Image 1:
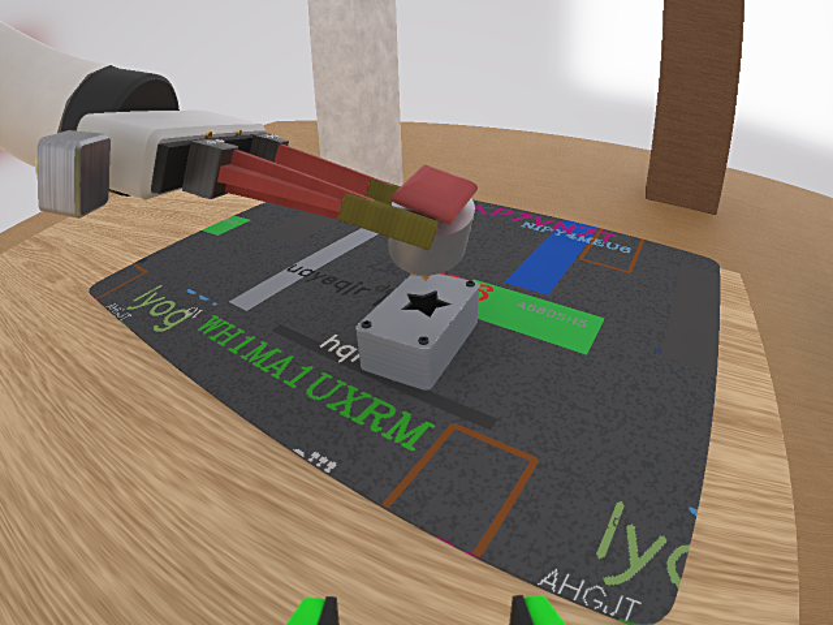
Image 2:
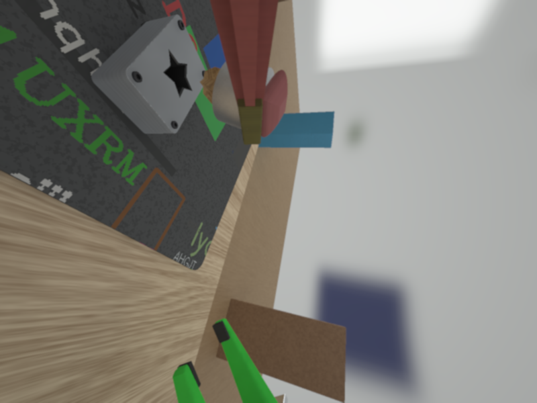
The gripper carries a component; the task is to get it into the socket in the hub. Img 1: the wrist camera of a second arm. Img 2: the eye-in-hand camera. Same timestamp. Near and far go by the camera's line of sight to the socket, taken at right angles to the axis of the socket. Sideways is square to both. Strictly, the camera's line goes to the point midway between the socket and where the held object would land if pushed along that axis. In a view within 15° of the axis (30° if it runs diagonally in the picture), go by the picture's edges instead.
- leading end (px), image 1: [423, 271]
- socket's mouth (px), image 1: [425, 302]
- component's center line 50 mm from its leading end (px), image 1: [435, 197]
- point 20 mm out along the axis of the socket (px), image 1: [424, 272]
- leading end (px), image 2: [205, 82]
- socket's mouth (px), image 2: [179, 75]
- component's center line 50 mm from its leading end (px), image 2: [268, 104]
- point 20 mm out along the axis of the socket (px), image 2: [201, 72]
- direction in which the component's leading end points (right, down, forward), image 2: [-0.91, -0.38, 0.13]
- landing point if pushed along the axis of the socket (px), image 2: [177, 85]
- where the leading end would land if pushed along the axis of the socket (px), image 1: [424, 310]
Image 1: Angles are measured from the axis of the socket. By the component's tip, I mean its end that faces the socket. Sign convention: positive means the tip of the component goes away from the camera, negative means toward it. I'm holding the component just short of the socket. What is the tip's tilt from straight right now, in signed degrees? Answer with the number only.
17.7
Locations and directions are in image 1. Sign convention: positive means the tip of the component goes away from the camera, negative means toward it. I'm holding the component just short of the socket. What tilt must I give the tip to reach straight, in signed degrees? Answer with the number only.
-17.7
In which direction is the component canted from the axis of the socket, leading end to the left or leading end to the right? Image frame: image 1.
left
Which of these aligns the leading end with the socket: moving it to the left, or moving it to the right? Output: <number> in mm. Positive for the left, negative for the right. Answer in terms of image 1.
-0.4
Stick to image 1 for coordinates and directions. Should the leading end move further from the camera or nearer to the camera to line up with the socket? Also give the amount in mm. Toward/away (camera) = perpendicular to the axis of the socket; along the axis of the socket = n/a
further, 8.2 mm
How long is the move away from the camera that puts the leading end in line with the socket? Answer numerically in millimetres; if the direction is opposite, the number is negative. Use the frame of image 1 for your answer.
8.2
